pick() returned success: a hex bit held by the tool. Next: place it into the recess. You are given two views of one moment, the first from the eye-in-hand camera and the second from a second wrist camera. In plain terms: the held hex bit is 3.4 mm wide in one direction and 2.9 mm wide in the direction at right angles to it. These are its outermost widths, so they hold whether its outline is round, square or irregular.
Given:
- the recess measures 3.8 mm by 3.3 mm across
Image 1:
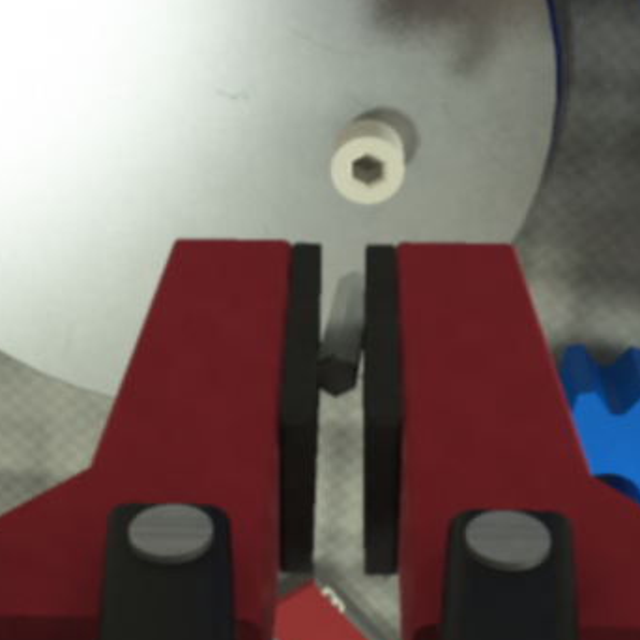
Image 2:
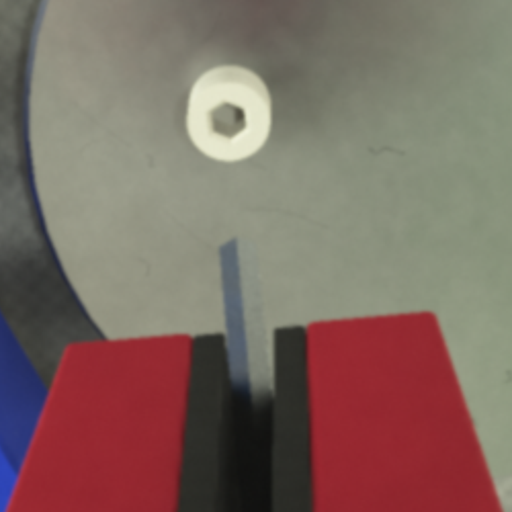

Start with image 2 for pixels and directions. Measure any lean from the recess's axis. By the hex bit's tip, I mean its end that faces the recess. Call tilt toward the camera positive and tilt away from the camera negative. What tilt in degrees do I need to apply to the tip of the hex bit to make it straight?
-16°
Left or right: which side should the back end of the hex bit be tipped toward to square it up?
Left
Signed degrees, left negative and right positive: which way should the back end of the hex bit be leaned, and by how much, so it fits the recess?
-6°
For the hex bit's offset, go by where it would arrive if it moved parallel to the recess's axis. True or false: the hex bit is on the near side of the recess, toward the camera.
False
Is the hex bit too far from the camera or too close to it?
Too far from the camera, by 0.7 mm.
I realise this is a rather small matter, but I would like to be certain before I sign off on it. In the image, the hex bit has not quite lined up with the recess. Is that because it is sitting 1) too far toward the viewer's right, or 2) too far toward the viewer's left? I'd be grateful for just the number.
1
